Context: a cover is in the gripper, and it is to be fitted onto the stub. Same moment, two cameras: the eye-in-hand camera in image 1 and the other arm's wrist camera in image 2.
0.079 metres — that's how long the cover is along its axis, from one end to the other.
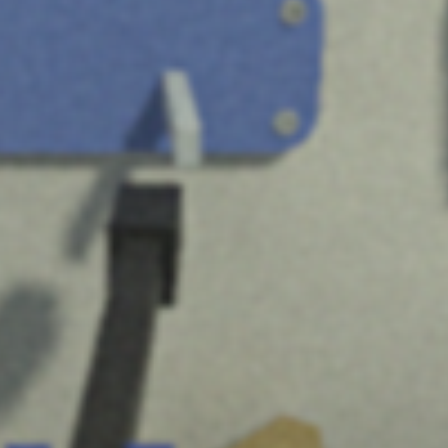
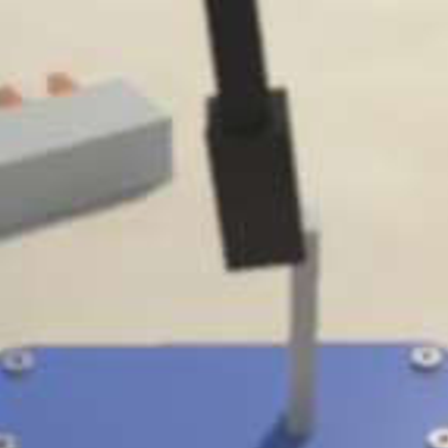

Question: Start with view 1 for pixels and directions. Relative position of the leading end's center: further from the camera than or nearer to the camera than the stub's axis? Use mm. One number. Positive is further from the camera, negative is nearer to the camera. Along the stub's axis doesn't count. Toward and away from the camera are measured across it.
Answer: 8.5
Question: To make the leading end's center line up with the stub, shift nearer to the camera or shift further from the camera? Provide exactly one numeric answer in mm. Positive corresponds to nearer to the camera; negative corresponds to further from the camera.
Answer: 8.5
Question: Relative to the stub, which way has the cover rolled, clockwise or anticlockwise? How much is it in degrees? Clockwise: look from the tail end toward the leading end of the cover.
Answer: 0°
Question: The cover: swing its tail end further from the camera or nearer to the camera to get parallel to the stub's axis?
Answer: Further
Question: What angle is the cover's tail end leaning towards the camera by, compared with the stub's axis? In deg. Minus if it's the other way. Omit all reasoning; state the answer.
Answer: 2
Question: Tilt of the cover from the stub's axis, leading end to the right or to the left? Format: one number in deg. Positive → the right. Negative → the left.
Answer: 7
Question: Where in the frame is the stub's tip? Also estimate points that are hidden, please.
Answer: (188, 148)
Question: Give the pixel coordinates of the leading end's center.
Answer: (150, 218)
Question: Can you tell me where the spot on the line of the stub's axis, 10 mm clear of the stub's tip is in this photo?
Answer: (193, 172)
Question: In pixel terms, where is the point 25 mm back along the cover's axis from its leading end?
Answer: (135, 294)
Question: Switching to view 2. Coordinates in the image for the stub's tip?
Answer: (305, 219)
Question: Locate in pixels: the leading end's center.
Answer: (265, 243)
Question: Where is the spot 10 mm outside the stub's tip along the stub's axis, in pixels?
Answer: (307, 146)
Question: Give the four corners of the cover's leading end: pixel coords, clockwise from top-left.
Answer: (225, 223), (302, 214), (307, 265), (225, 275)
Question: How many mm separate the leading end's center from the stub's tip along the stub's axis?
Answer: 2.5 mm
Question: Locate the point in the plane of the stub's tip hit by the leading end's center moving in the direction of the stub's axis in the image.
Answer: (265, 262)
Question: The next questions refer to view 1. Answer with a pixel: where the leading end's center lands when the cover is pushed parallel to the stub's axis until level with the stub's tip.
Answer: (149, 212)
